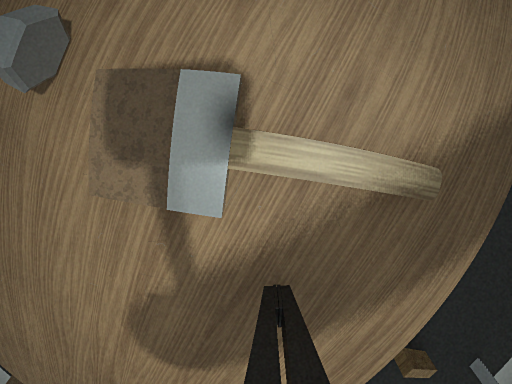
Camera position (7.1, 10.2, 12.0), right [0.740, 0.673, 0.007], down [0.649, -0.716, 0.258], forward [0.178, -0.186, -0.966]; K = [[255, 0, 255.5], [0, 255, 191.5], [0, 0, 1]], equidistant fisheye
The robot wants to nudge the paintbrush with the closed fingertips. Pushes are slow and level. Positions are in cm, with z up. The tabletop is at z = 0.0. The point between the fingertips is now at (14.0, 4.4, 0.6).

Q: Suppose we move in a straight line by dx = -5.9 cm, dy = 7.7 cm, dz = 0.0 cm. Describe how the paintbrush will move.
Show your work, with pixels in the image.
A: The push goes from (276, 294) to (300, 110).
In the image, it goes mostly up.
The center of mass is at (222, 145).
The push's line passes right of the center of mass.
Pushing up, right of the center of mass, turns it counterclockwise.
Answer: It slides, and turns counterclockwise by about 25° (seen from above).

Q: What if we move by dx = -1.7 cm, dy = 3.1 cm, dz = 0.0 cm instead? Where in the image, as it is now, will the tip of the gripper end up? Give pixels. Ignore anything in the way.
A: (294, 239)

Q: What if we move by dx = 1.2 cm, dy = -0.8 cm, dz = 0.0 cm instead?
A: (281, 313)

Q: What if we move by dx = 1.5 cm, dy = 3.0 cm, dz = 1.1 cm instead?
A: (339, 286)

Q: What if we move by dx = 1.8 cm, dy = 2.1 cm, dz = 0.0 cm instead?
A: (323, 287)
